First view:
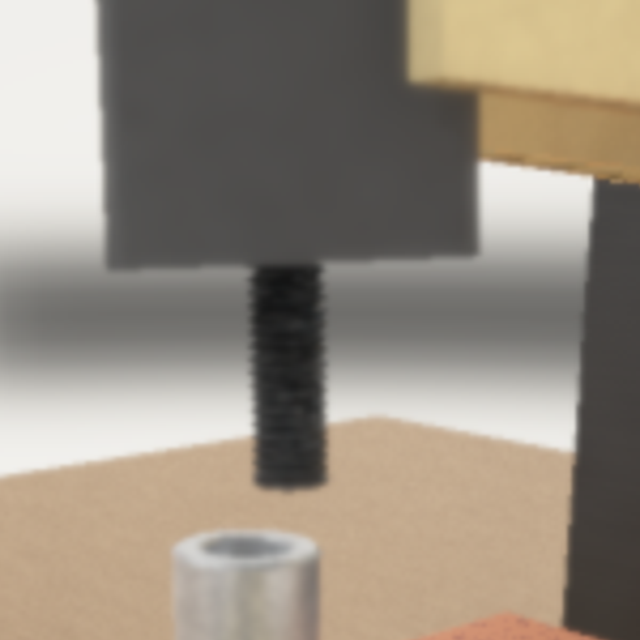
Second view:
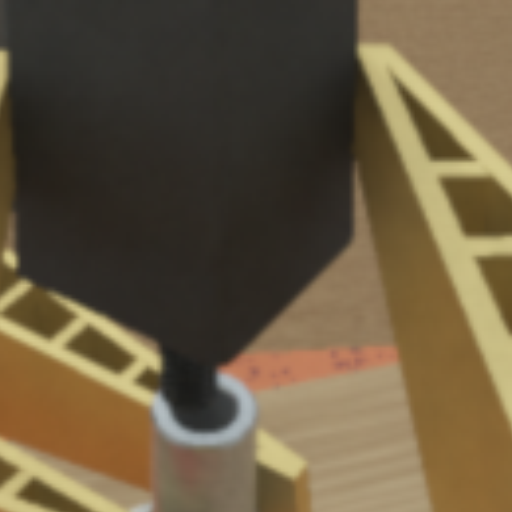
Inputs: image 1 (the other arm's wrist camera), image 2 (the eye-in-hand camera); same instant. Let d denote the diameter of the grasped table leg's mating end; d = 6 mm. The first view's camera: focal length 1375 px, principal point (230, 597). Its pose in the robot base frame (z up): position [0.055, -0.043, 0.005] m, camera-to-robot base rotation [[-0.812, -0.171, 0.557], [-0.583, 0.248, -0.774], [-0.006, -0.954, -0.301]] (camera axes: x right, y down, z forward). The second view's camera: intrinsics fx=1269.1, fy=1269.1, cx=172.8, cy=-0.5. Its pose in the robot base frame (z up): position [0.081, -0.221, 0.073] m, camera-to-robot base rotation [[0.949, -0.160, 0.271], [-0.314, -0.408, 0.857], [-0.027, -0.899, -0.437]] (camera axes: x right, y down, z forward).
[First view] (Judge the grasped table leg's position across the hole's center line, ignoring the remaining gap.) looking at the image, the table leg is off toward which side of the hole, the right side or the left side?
the right side
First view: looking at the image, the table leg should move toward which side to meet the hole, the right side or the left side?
the left side
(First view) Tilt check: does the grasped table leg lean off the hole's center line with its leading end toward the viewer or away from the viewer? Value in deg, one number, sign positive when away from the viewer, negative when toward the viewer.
1.8
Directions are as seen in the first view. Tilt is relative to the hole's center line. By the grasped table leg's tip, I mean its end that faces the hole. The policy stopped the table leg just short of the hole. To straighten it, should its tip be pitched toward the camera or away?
Its tip should be pitched toward the camera.
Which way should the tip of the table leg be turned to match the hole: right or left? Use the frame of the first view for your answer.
Left
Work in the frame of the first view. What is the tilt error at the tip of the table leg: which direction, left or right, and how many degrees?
Right, 1.8°
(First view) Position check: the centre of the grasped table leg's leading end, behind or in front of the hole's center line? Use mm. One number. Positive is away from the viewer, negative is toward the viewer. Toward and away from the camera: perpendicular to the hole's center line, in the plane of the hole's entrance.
0
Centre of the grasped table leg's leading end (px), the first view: (290, 483)
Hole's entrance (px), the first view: (247, 546)
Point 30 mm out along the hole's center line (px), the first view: (246, 128)
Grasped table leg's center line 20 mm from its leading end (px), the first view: (284, 207)
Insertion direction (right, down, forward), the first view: [0.00, 0.96, 0.28]
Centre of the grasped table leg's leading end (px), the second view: (188, 392)
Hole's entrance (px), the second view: (204, 406)
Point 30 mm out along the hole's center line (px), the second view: (205, 167)
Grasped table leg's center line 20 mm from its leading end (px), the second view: (187, 226)
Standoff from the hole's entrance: 5 mm
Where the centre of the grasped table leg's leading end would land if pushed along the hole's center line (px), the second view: (188, 427)
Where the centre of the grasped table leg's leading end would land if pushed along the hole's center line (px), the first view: (290, 544)
